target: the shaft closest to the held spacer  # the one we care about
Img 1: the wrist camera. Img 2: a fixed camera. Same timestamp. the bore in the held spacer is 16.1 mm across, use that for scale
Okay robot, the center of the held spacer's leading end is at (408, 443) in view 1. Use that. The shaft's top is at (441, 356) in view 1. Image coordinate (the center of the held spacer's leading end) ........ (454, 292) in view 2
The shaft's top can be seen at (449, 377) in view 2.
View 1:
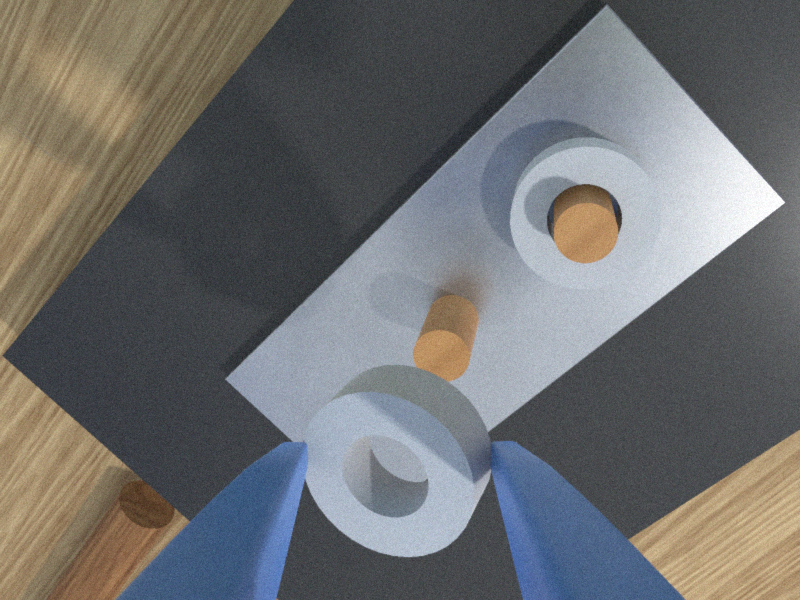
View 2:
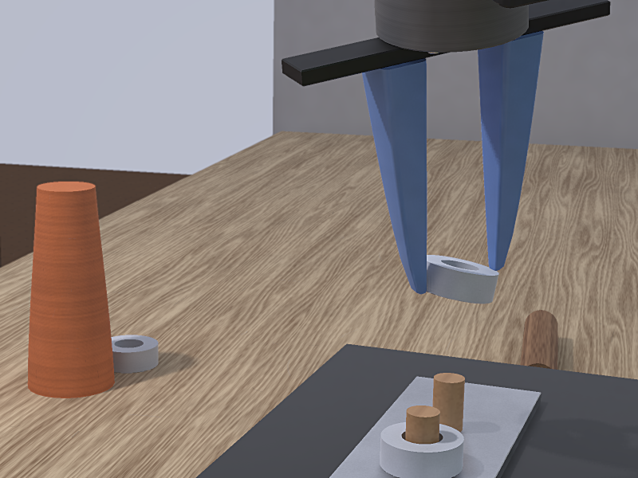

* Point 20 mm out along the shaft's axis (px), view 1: (428, 397)
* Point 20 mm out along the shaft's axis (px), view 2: (451, 332)
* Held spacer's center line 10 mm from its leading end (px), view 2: (459, 269)
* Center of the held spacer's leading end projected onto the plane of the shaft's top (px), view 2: (450, 376)
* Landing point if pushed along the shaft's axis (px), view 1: (436, 359)
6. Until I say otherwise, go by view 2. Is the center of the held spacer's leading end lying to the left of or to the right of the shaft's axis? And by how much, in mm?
0.4 mm right
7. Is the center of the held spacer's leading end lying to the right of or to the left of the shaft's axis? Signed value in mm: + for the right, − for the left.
0.4
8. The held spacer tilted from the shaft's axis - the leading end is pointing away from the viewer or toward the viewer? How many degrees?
5° toward
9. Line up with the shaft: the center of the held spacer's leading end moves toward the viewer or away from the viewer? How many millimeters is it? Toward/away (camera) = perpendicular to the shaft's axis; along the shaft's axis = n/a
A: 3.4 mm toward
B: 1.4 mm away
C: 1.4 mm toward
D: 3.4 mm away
C
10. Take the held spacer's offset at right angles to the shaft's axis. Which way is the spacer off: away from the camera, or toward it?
away
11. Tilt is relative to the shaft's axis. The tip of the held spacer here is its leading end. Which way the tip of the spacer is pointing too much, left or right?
It points too much to the left.
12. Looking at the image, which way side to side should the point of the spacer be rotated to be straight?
Right
